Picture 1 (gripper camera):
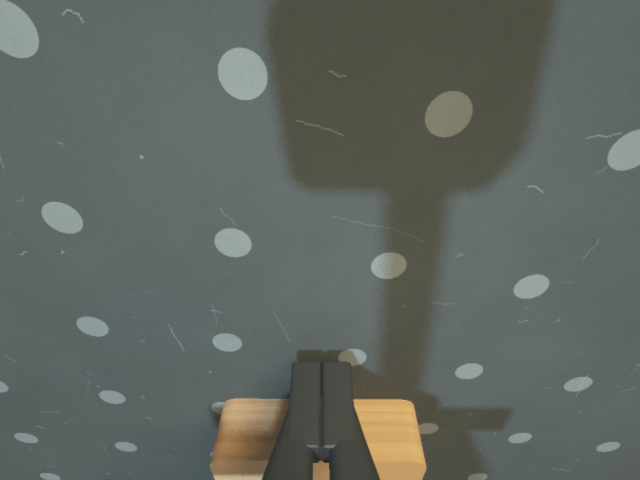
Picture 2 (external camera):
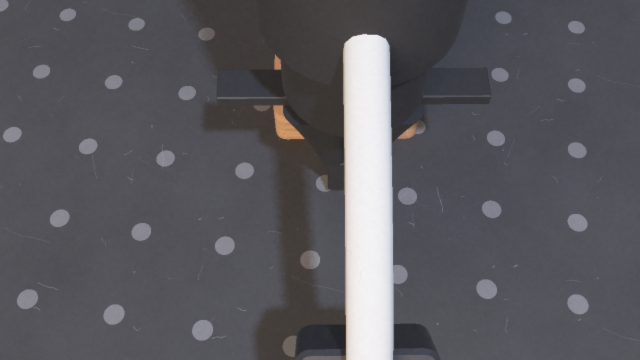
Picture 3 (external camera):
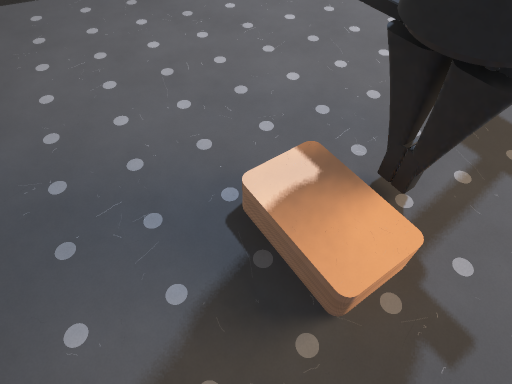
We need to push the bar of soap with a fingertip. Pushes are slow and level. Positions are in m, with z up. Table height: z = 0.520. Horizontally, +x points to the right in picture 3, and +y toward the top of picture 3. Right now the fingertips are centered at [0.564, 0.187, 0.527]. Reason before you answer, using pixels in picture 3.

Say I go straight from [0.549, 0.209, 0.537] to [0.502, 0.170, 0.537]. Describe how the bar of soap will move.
Center of mass: [323, 219]
Path: [366, 140] to [289, 191]
Looking along the push, its line passes 0.021 m right of the center of mass.
Pushing on the right turns it counterclockwise.
Answer: It slides, and turns counterclockwise by about 30° (seen from above).
